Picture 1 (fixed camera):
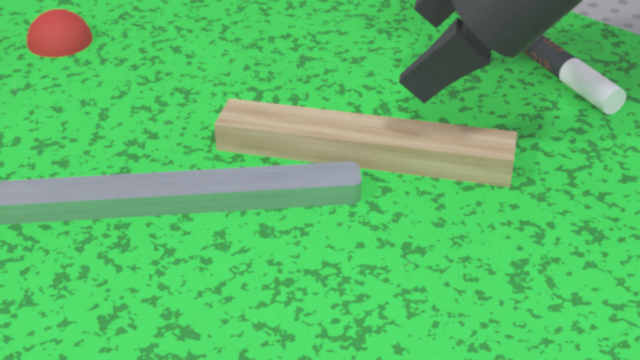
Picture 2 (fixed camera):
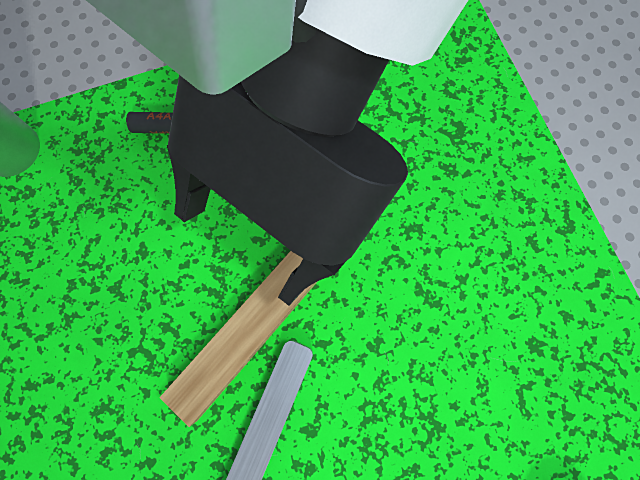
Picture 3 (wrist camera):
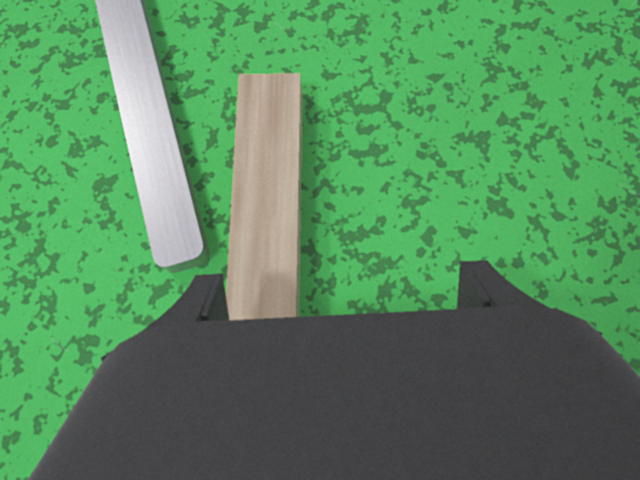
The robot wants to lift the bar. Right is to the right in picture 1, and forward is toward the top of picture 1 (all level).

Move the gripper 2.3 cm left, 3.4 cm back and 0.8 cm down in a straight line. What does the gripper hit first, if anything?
Nothing
